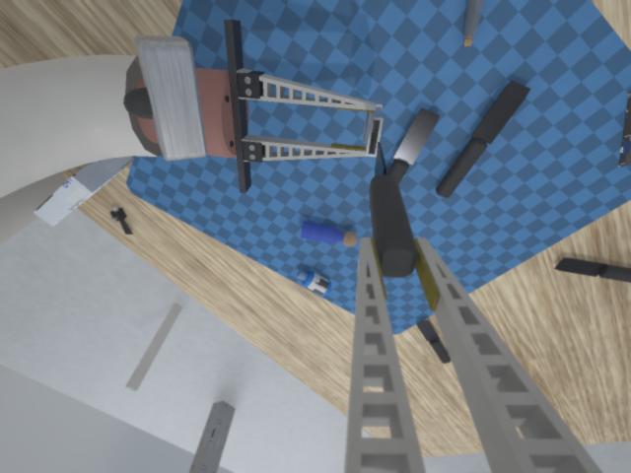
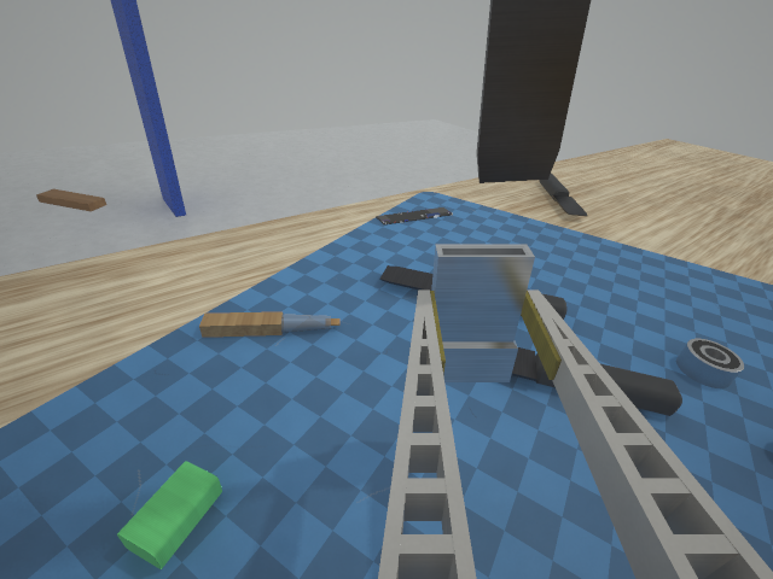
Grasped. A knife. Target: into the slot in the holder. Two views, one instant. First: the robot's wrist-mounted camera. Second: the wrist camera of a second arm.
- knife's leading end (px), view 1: (376, 155)
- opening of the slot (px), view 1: (374, 137)
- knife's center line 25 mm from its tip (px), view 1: (379, 168)
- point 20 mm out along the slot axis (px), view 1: (375, 146)
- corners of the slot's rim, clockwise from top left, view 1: (373, 120), (380, 120), (374, 154), (368, 153)
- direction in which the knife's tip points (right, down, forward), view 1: [0.10, -0.54, 0.83]
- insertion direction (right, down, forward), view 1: [0.11, -0.57, 0.81]
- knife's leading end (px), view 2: (513, 180)
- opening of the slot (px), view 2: (483, 250)
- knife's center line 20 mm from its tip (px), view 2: (525, 102)
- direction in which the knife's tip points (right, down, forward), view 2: [0.04, 0.83, 0.56]
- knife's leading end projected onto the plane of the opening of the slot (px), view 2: (500, 247)
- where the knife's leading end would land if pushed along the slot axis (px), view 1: (375, 145)
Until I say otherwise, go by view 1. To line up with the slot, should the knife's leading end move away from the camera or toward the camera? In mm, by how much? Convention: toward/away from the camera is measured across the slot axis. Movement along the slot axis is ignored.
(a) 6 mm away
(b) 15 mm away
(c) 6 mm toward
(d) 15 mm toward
c
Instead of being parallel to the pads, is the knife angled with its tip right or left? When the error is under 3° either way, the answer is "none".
right
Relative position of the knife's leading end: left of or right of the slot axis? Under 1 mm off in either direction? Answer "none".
none
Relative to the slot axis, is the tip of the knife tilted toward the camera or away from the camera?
away
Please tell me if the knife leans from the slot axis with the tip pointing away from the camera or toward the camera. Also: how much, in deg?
1.9° away
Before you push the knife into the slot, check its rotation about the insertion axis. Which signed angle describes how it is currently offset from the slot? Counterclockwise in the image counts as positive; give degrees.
+3.4°
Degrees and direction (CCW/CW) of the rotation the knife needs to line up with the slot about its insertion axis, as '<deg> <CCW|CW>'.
3.4 CW
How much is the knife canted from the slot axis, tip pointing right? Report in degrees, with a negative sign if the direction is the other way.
-1.0
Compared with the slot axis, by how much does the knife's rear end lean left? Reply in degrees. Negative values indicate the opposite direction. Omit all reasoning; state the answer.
-1.0
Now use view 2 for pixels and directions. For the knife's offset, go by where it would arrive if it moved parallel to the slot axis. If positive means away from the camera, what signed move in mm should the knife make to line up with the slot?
-4 mm
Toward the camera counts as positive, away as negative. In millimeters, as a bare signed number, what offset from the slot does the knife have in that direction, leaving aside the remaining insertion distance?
-4
